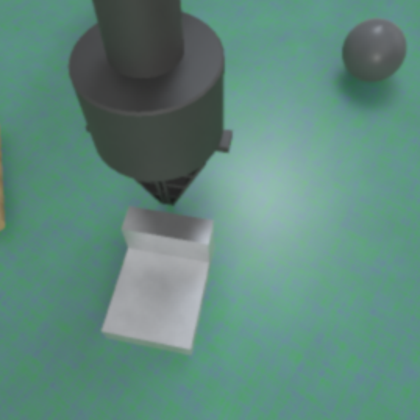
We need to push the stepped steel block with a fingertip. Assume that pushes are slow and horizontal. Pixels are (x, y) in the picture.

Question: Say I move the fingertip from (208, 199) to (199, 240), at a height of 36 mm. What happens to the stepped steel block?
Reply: It slides, and turns clockwise by about 15° (seen from above).
